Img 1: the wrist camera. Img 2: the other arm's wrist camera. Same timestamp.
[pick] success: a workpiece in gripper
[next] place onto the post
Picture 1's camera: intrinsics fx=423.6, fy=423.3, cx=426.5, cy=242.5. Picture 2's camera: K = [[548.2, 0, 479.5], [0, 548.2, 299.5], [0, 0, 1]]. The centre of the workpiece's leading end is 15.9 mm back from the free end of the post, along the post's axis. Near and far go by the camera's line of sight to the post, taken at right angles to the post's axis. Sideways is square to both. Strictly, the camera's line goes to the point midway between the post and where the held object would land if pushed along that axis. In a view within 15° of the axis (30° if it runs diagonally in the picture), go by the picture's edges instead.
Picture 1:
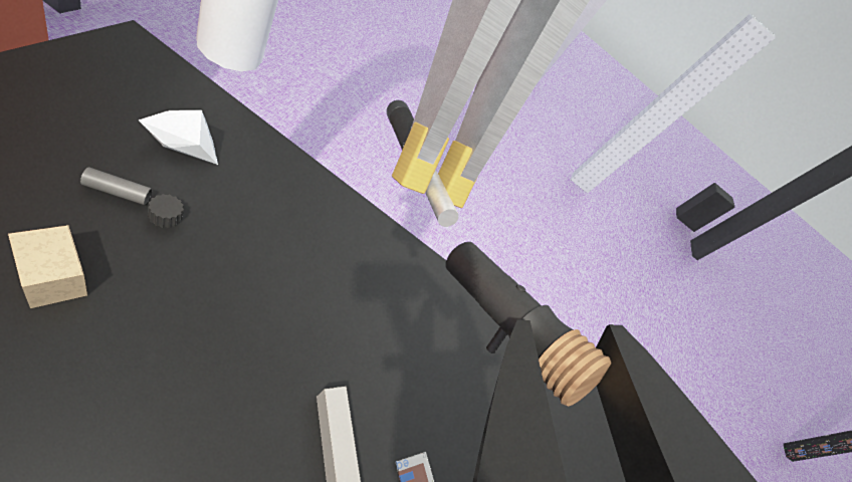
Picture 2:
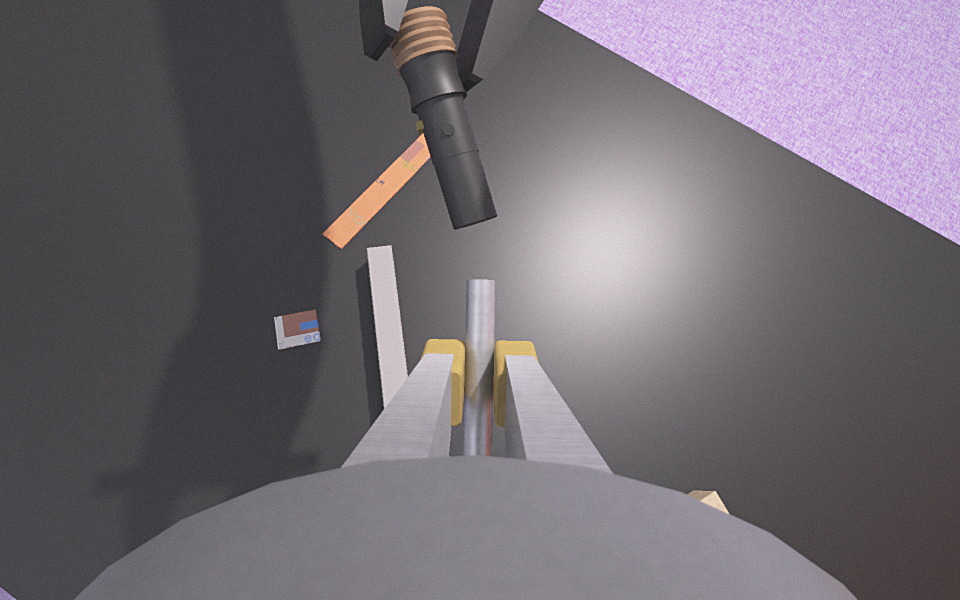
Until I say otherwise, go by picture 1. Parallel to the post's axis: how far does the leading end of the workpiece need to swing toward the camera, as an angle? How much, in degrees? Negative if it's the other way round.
-10
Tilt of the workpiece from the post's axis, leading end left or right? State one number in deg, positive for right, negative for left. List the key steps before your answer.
Leading end at x=460, y=256
50 mm back along its center line: x=573, y=369
If it were straight, that would be at x=520, y=388
The difference has a component of 58.1 px right
At about 3.93 px/mm, that's 58.1 / 3.93 = 14.8 mm
Its tail end leans asin(14.8 / 50) = 17° that way, so its leading end points left
=> -17
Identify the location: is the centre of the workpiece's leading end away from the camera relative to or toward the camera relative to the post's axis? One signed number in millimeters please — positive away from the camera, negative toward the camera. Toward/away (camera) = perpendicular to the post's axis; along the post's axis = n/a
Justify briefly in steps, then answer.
Picture 1: leading end at x=460, y=256, post at x=448, y=218
Picture 2: leading end at x=475, y=223, post at x=481, y=280
Let g be the gap along the axis, d the offset away from picture 1's camera, and s the offset to the right in picture 1
s ≈ -1.8 mm
In picture 1 it looks 13.2 mm out along the axis: 0.65 g + 0.76 d + 0.01 s = 13.2
In picture 2 it looks 15.6 mm out along the axis: 1.0 g - 0.04 d + 0.05 s = 15.6
Solving: g = 15.8 mm, d = 3.8 mm
=> 3.8
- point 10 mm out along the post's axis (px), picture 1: x=456, y=235
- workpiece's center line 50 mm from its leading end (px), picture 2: x=420, y=41
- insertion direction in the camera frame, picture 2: [-0.02, 1.00, -0.03]
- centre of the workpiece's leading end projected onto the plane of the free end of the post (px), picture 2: x=474, y=281
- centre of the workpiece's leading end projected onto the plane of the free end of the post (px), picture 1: x=447, y=227
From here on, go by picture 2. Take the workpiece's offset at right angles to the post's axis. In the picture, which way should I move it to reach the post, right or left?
right
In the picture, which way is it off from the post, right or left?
left
